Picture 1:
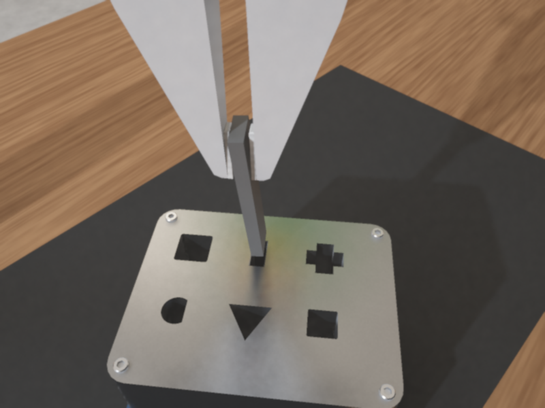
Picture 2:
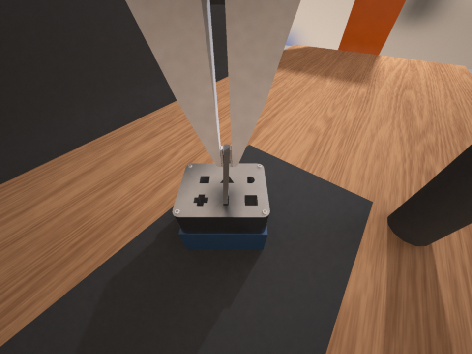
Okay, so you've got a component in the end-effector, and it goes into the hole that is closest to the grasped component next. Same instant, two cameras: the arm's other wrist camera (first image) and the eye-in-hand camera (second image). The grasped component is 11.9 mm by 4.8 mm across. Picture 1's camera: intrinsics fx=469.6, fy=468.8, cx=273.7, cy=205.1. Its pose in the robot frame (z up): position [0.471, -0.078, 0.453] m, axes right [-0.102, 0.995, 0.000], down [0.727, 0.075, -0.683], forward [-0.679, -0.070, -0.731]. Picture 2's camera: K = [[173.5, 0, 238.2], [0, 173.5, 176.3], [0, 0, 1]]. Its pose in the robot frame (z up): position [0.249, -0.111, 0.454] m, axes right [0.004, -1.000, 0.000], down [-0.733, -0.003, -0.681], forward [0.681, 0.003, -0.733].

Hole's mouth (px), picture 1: (258, 252)
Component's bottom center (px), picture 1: (259, 243)
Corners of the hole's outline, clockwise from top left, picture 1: (253, 240), (267, 241), (263, 266), (249, 265)
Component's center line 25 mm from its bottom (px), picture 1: (252, 205)
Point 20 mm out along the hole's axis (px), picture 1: (257, 220)
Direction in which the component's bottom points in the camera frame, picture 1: [0.07, 0.61, 0.79]
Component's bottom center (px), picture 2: (225, 199)
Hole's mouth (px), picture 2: (225, 200)
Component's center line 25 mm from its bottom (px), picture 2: (226, 181)
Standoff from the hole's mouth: 4 mm
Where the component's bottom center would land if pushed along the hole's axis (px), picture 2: (225, 201)
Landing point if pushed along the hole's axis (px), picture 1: (259, 249)
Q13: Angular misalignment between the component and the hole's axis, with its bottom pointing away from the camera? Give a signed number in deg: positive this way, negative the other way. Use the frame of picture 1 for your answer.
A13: 5
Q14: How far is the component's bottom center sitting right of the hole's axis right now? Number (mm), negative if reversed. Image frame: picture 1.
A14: 0
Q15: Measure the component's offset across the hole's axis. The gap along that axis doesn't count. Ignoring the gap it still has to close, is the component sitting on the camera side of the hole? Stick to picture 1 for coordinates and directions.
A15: No
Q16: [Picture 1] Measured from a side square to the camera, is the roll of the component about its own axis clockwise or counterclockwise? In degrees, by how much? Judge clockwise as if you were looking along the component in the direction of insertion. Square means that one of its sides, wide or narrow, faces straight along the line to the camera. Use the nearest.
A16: 15 degrees clockwise
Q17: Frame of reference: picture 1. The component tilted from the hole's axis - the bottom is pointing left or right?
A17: Right
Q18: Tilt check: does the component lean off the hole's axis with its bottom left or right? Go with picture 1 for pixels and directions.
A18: Right
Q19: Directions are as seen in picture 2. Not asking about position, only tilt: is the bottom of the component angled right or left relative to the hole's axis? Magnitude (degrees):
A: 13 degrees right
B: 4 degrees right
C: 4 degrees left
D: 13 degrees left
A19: C
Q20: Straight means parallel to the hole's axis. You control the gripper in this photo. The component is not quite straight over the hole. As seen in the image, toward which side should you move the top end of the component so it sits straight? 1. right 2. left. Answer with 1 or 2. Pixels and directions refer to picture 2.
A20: 2
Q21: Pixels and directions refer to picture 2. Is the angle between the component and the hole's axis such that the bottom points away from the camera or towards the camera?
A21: Towards
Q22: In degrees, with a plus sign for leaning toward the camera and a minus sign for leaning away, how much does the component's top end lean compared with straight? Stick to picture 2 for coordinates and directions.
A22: -5°
